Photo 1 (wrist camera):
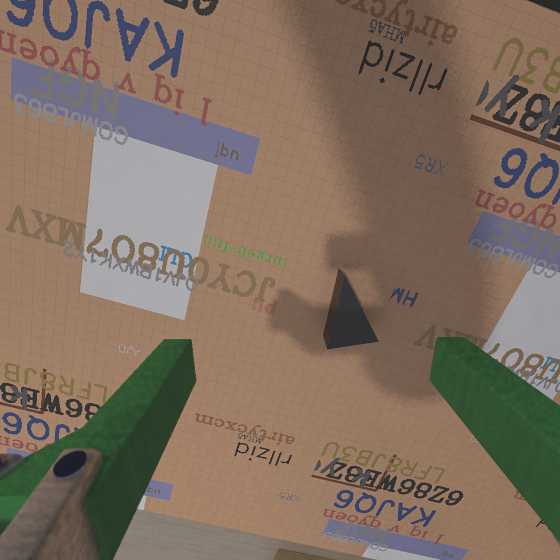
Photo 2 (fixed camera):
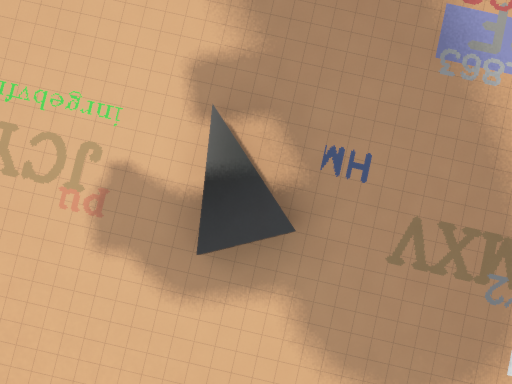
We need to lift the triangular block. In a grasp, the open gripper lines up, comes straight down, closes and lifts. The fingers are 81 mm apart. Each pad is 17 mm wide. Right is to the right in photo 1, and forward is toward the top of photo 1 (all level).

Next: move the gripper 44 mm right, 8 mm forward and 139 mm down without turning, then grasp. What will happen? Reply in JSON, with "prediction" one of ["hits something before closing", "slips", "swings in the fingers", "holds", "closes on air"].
{"prediction": "closes on air"}

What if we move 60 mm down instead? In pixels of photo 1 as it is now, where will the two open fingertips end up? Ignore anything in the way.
(227, 298) and (375, 297)

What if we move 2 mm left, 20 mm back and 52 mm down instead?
(222, 338) and (372, 337)

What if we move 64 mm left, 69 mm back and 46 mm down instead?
(118, 419) and (259, 419)

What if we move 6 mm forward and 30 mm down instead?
(213, 309) and (398, 308)

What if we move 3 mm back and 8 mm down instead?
(201, 355) and (419, 354)

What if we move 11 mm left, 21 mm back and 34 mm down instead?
(197, 358) and (366, 357)

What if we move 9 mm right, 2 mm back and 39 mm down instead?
(237, 318) and (408, 317)

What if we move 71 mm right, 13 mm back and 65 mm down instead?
(352, 317) and (493, 316)
